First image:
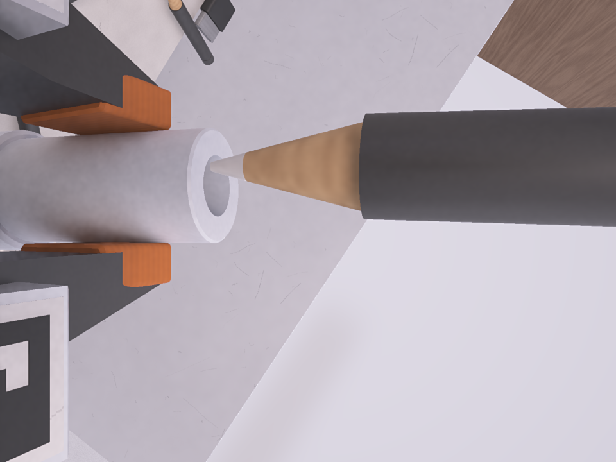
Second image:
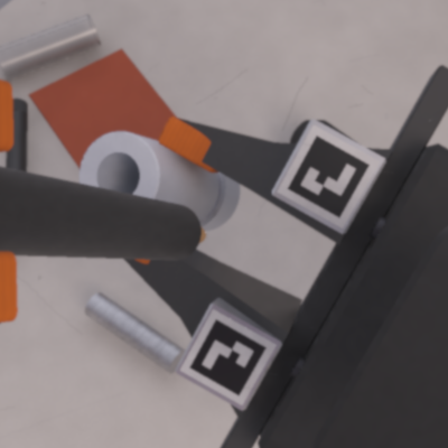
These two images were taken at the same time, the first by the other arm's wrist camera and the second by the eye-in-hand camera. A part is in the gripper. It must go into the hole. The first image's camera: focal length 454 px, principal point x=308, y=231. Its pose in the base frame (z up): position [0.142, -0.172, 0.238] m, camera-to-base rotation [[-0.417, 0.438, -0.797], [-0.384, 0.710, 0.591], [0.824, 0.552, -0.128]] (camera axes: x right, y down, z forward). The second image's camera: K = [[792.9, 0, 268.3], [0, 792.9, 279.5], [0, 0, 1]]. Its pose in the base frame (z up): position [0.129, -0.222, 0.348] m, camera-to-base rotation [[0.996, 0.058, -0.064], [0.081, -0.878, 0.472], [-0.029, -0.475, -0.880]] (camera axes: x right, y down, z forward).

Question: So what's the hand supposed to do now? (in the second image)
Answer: Shift the part 10 mm toward the top of the picture and 26 mm to the far side. Then guide it straight in.
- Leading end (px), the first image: x=212, y=166
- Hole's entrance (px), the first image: x=217, y=185
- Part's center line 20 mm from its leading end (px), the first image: x=419, y=167
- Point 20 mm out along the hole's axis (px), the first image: x=337, y=182
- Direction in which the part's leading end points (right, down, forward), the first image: [-0.97, -0.04, 0.24]
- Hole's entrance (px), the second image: x=118, y=176
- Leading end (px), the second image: x=205, y=235
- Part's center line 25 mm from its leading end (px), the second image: x=151, y=229
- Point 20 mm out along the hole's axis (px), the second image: x=68, y=167
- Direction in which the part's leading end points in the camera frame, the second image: [0.26, -0.01, 0.96]
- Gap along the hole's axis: 12 mm
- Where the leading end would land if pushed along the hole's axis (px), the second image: x=227, y=236
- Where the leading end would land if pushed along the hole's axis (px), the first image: x=105, y=170
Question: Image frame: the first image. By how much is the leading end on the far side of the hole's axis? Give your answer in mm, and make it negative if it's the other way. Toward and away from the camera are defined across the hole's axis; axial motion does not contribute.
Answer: -27
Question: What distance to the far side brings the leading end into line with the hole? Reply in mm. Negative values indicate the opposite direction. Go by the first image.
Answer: +27
